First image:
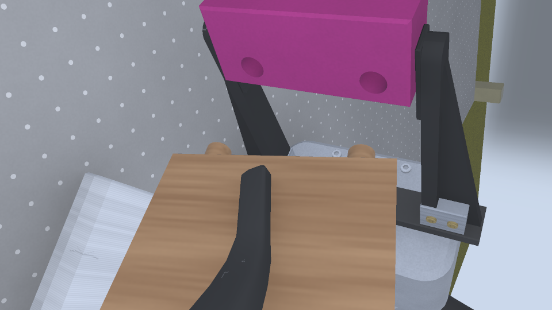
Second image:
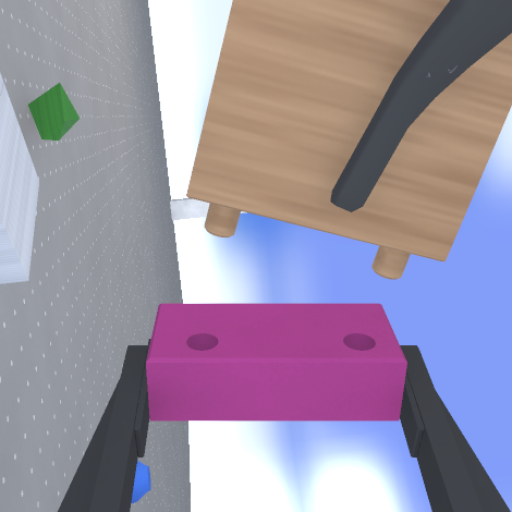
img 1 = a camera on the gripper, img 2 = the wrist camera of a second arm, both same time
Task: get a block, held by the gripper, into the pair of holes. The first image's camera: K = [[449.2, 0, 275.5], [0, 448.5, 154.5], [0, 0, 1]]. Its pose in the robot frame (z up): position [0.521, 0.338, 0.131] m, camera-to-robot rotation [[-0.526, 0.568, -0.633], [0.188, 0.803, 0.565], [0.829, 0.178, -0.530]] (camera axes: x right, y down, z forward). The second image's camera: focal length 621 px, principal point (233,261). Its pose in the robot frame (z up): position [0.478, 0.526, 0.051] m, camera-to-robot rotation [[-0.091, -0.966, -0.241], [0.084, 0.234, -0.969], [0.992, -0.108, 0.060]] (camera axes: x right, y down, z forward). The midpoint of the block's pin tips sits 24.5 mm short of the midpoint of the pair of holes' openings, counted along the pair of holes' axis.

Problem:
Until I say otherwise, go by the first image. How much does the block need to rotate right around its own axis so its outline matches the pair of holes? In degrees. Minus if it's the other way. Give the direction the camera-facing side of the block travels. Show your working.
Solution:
Across its leading end, its midline runs from (208,149) to (374,152)
Matched to the pair of holes, that would run from (209,150) to (374,150)
So it's rolled about 1° right
So: -1

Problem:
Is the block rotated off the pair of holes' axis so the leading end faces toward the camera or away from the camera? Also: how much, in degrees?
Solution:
Away, 9 degrees

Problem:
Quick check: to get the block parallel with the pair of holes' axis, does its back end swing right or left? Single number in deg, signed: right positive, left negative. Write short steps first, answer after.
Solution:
Leading end at (287,150)
20 mm back along its center line: (272,215)
If it were straight, that would be at (252,214)
The difference has a component of 17.6 px right
At about 4.45 px/mm, that's 17.6 / 4.45 = 4.0 mm
Its back end leans asin(4.0 / 20) = 12° that way, so its leading end points left
So: -12

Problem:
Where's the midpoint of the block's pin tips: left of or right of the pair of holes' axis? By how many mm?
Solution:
Right, 5.2 mm

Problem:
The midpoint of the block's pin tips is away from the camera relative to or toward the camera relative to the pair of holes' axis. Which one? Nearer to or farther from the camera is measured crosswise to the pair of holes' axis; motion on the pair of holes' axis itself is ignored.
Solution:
Away

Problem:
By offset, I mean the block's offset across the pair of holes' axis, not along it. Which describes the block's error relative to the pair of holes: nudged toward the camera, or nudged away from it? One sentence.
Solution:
It's nudged away from the camera.

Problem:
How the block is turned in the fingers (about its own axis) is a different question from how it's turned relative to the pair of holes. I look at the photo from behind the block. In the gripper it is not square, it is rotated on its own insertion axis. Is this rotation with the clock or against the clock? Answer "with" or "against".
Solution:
with
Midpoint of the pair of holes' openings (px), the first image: (309,74)
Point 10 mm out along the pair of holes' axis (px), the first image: (294,98)
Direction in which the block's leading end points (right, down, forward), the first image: [0.19, -0.73, 0.66]
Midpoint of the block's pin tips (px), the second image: (303,253)
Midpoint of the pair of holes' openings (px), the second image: (280,341)
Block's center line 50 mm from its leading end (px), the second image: (384,3)
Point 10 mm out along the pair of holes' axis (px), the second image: (282,304)
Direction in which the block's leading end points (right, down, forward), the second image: [-0.25, 0.89, 0.38]
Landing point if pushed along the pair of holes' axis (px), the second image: (298,351)
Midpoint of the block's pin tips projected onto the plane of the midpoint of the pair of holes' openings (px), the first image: (322,87)

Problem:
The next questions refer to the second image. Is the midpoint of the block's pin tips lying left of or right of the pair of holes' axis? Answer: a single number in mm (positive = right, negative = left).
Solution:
+4.0

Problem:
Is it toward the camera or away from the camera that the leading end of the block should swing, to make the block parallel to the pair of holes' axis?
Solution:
Away

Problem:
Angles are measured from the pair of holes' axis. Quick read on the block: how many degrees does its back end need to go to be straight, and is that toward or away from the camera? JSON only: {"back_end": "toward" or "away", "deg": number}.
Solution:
{"back_end": "toward", "deg": 4}
